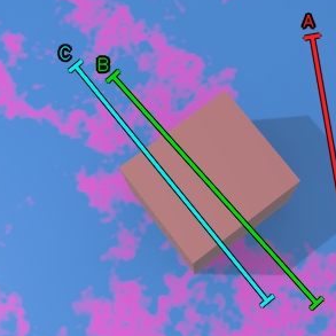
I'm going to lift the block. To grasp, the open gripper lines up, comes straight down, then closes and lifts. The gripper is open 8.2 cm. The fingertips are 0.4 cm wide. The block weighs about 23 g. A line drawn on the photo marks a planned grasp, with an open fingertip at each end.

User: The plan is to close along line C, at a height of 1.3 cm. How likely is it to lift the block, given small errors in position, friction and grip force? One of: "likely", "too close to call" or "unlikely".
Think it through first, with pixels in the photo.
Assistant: Open fingertips: (75, 66) and (267, 300)
Way in: clear.
The fingers overlap it by 1.2 cm from their tips.
Width at the pads: 2.9 cm
Once gripped, the pads press on it about 5° from head-on.
Weight: about 23 g
Center of mass: (209, 186), 0.7 cm horizontally from the middle of where it's gripped
The pads can hold that.
Answer: likely
